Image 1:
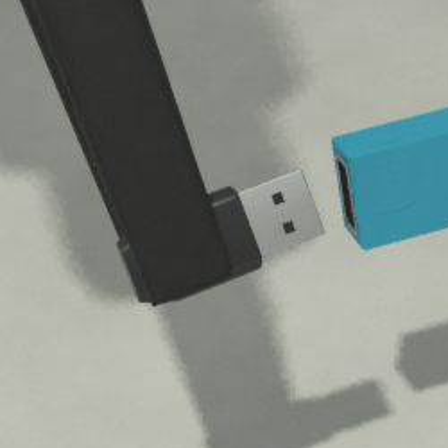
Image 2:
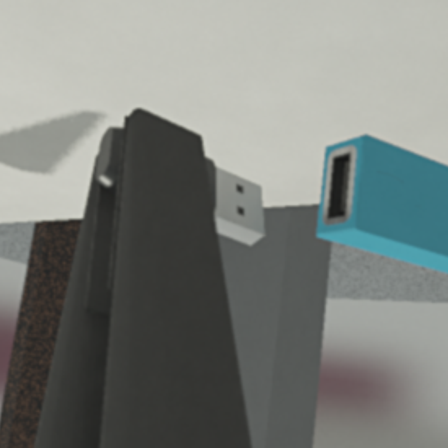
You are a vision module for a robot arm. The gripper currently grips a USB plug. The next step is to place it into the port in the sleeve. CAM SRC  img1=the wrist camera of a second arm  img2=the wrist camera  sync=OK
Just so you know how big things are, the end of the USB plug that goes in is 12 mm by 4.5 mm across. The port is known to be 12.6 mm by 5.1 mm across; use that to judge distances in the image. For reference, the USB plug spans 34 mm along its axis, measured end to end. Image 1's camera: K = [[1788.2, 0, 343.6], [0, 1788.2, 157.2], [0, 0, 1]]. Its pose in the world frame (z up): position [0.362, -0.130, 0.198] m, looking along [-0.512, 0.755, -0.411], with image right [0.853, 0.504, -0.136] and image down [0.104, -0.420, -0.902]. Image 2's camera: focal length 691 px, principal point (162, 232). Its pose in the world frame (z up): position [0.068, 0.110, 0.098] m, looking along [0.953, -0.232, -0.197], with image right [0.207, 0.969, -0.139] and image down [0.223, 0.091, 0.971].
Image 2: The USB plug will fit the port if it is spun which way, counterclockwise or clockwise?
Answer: clockwise
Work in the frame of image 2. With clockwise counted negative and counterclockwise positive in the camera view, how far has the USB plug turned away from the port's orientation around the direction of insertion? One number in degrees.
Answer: +23°
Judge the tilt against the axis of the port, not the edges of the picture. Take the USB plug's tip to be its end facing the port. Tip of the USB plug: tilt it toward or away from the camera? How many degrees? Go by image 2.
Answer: Away, 4°
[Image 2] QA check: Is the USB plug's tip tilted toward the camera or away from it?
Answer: The tip is tilted 4° toward the camera.
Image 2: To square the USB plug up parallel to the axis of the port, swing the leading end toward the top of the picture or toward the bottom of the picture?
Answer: up
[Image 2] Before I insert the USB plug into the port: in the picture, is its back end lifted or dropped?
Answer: Lifted
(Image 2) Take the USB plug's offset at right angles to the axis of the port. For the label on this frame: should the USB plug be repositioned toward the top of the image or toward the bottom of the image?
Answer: Top
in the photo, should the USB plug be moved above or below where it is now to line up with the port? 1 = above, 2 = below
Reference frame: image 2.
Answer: 1
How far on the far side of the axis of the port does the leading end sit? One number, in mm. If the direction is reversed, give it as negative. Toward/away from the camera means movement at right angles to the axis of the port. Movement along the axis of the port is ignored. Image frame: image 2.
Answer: 9
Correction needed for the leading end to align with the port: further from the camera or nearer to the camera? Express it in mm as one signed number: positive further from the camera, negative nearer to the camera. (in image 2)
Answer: -9
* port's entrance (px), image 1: (346, 194)
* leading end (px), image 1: (311, 200)
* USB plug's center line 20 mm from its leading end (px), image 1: (203, 243)
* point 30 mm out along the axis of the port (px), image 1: (187, 236)
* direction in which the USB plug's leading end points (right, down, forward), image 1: [0.91, -0.35, 0.21]
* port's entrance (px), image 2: (339, 185)
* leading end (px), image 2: (256, 215)
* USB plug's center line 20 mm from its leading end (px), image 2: (170, 179)
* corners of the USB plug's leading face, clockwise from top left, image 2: (248, 197), (262, 185), (265, 235), (251, 246)
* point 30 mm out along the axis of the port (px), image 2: (206, 141)
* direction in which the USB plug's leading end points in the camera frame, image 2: [0.86, 0.32, 0.41]
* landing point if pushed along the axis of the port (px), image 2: (294, 226)
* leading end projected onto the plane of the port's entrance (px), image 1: (362, 187)
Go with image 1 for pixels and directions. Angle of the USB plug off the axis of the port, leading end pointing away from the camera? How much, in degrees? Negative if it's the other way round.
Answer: -1
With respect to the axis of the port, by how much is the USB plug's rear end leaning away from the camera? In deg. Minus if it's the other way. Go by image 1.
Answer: 1
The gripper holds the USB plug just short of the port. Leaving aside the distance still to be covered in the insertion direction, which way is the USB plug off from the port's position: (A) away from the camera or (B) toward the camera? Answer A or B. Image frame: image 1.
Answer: B
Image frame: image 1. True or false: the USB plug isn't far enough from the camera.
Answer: True
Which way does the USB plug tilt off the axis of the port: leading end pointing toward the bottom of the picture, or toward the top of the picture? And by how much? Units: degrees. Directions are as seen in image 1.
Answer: 6 deg up
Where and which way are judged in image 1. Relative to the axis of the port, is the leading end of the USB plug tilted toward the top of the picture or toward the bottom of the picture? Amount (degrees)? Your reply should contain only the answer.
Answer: 6 deg up
